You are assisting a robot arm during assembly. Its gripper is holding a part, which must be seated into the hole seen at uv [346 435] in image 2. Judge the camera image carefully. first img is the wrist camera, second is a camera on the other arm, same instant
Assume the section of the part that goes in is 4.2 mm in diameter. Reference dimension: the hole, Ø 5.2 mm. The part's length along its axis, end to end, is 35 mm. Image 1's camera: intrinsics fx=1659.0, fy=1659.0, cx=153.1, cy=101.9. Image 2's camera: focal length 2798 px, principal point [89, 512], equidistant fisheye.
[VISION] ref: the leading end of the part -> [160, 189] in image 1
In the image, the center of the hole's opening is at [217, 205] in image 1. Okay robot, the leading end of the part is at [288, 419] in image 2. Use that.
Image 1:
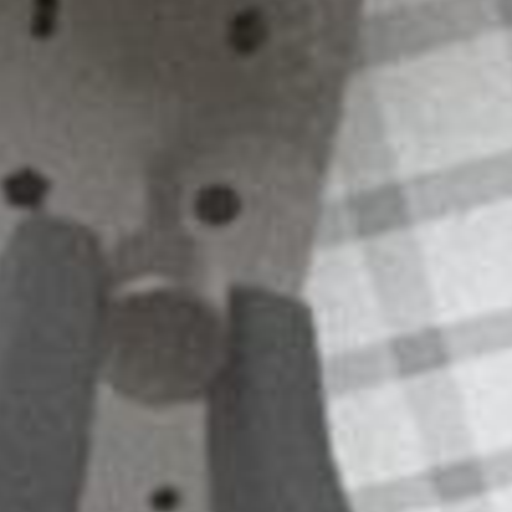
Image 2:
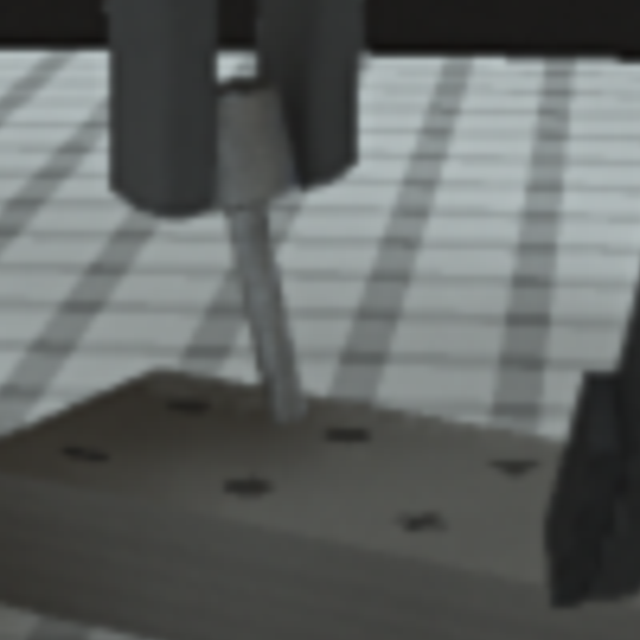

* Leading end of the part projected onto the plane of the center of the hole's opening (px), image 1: [158, 173]
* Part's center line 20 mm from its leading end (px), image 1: [158, 271]
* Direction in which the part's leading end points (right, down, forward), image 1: [0.01, -0.31, 0.95]
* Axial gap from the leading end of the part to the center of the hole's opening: 3.0 mm
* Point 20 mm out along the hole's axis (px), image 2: [347, 249]
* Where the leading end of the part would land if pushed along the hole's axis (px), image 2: [288, 446]
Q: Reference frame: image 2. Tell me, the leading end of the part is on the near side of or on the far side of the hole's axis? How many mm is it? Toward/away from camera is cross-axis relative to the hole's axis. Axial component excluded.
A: Near side, 3.9 mm
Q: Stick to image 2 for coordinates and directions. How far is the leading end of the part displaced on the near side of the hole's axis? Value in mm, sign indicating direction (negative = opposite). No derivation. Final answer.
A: 3.9
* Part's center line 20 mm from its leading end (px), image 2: [249, 232]
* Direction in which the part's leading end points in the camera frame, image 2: [0.21, 0.93, 0.28]
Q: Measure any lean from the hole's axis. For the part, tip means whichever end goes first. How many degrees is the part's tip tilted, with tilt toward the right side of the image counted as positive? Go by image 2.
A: 11.2°
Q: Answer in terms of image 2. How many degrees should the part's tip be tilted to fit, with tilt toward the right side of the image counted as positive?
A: -11.2°
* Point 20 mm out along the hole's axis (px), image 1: [233, 323]
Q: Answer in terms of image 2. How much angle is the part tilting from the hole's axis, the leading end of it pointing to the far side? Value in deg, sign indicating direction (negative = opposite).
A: -1.6
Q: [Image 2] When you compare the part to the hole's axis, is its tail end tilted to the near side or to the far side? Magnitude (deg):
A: Far side, 1.6°
